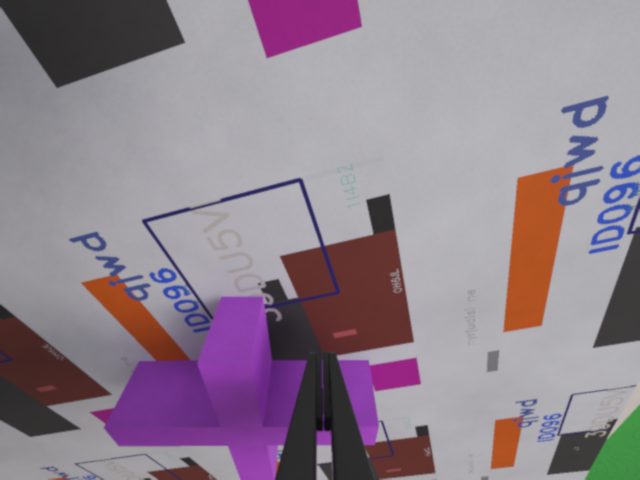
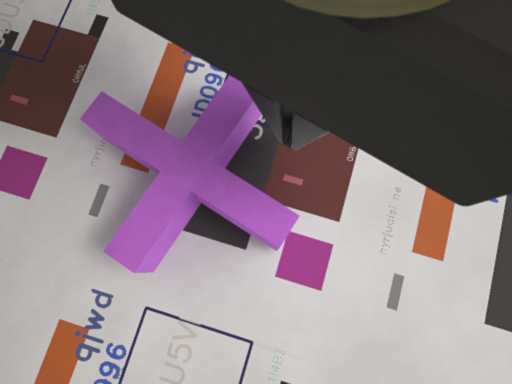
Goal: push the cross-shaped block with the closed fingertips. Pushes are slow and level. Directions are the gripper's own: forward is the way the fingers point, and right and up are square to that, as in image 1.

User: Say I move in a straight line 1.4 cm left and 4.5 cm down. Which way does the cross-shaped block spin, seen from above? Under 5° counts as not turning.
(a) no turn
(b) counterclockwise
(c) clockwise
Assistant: c

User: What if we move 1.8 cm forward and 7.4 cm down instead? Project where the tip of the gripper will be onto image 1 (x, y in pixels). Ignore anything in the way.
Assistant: (323, 410)

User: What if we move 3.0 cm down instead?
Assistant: (323, 401)
